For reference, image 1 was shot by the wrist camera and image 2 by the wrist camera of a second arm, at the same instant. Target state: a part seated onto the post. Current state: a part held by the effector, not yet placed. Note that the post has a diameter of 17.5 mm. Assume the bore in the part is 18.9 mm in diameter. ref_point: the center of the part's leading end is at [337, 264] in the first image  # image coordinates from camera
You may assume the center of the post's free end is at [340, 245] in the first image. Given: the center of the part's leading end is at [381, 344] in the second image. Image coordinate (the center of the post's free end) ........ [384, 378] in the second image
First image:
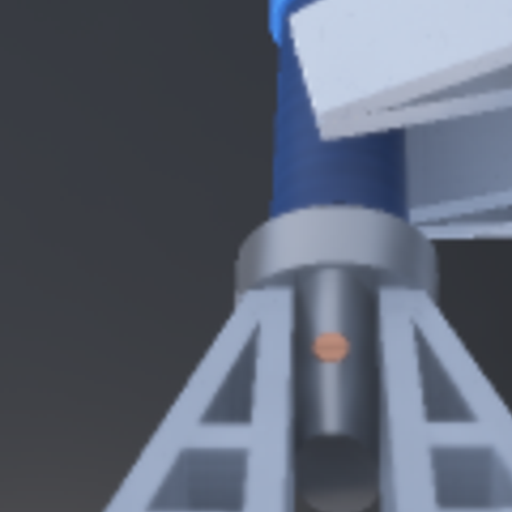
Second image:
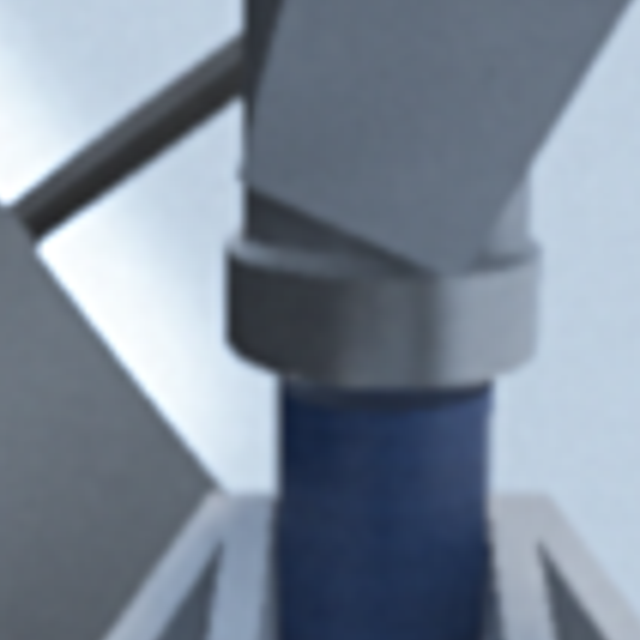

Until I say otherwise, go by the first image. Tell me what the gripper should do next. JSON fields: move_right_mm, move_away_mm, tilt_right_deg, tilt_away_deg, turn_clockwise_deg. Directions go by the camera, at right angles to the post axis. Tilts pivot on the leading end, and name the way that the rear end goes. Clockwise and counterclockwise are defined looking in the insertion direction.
{"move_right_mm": 0.3, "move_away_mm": -0.3, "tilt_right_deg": 0, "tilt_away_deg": 0, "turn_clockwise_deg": 0}
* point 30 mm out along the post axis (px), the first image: [339, 465]
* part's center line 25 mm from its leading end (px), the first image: [336, 446]
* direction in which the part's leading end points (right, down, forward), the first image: [-0.01, -0.76, 0.65]
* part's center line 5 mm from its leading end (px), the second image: [383, 283]
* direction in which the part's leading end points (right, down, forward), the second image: [-0.02, 0.97, 0.23]
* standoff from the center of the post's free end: 2.7 mm
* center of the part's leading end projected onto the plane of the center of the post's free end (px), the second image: [381, 377]
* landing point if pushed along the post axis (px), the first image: [337, 247]
